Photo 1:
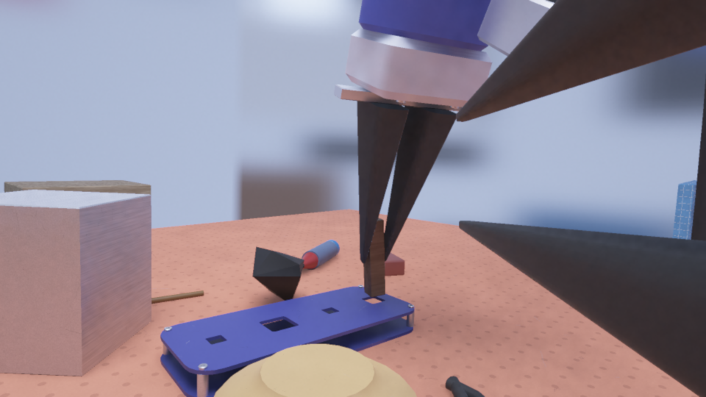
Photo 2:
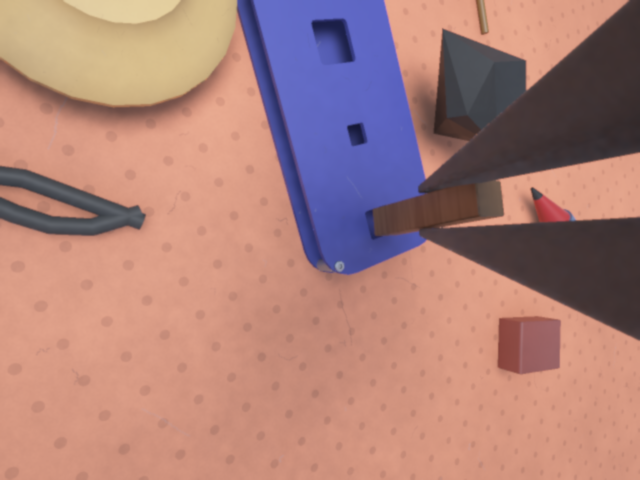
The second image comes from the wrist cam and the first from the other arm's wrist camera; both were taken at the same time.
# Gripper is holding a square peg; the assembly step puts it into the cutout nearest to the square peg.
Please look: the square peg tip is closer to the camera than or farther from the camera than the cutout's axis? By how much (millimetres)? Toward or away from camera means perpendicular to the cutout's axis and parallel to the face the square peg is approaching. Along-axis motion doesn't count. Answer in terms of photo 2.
closer, 1 mm

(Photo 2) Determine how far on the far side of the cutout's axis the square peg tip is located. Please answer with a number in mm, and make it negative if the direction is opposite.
-1
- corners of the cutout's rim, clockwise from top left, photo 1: (360, 298), (373, 295), (386, 300), (372, 303)
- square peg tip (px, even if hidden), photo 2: (384, 222)

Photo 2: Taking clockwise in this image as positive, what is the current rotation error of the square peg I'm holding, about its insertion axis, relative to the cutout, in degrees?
+16°

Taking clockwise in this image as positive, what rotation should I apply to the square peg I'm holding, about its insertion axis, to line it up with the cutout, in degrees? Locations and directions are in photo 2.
-16°
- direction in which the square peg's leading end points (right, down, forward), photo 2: [-0.47, 0.11, 0.88]
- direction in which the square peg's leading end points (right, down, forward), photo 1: [0.03, 0.99, 0.16]
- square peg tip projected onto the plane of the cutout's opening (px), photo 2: (377, 222)
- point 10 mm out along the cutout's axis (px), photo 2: (395, 221)
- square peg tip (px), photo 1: (374, 293)
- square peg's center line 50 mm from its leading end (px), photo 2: (485, 199)
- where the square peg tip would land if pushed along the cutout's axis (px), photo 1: (374, 300)
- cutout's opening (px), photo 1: (373, 299)

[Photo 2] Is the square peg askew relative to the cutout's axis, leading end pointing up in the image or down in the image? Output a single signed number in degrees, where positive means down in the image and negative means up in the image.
6

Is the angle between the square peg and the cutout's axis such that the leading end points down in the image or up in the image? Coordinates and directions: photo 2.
down
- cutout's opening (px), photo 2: (379, 222)

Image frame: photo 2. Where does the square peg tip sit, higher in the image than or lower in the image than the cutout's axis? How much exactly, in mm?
0 mm
